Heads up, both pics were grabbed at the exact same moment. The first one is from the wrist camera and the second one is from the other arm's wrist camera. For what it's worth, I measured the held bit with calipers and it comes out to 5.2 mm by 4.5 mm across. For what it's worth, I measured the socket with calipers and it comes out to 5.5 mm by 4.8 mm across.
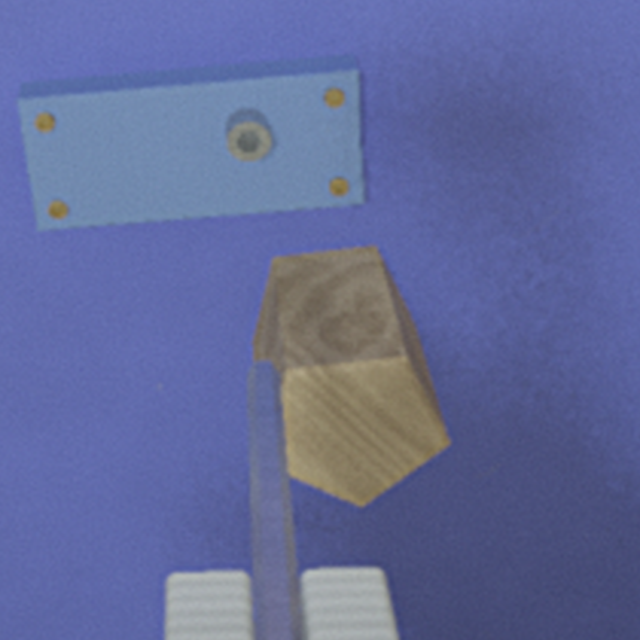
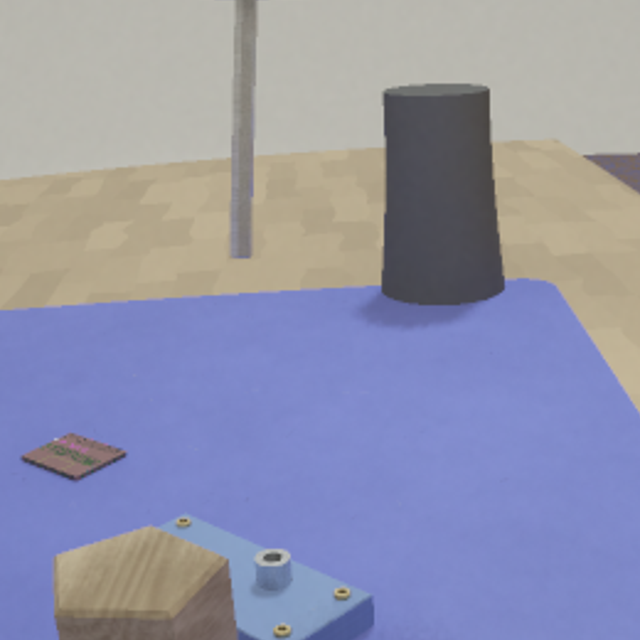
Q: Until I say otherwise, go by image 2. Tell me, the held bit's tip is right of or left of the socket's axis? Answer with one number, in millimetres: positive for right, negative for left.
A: -1.1

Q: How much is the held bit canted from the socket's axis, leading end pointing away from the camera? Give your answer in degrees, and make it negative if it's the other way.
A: -7

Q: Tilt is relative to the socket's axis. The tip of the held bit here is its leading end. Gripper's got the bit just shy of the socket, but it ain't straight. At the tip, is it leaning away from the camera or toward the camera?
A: Toward

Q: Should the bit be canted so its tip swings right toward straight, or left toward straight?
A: Right

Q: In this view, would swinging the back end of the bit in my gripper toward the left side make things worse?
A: No

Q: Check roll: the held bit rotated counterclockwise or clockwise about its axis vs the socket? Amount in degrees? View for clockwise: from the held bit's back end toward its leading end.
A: Can't tell exactly from this view: probably between 22° clockwise and 9° counterclockwise. A closer look or another angle would help.

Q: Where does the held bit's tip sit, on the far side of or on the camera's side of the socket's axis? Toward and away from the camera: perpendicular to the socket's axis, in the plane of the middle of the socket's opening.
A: Far side

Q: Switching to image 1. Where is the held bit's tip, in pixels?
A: [263, 374]

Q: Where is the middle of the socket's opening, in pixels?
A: [248, 142]

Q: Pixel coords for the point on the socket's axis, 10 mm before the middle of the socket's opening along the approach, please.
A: [251, 164]

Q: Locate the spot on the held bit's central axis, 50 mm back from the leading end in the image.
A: [275, 586]

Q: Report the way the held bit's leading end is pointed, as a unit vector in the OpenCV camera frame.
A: [0.04, -0.23, 0.97]

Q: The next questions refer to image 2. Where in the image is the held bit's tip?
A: [240, 257]

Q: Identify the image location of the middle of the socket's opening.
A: [272, 557]

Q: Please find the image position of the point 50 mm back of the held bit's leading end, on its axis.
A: [245, 41]

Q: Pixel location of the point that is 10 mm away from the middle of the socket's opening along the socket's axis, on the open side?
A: [269, 523]

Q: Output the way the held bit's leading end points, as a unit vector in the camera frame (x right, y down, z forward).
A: [-0.03, 0.96, 0.27]

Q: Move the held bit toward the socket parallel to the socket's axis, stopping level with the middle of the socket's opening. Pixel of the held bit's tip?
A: [268, 555]

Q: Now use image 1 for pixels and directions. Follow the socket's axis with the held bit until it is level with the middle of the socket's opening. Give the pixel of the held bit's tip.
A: [240, 142]
